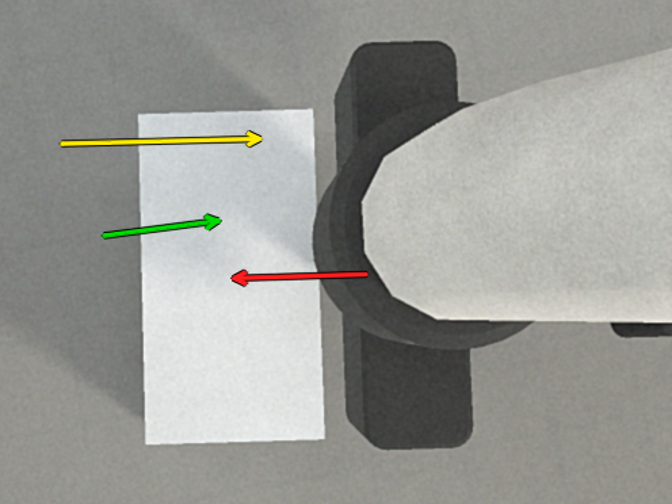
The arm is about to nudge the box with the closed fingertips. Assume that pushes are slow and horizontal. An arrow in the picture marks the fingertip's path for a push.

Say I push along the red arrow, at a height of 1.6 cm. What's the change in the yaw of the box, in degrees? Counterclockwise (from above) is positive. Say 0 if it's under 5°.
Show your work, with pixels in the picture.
The push goes from (365, 274) to (234, 278).
In the picture, it goes mostly left.
The center of mass is at (230, 277).
The push's line passes through the center of mass.
Pushing left, through the center of mass, slides it with almost no turn.
Answer: 0
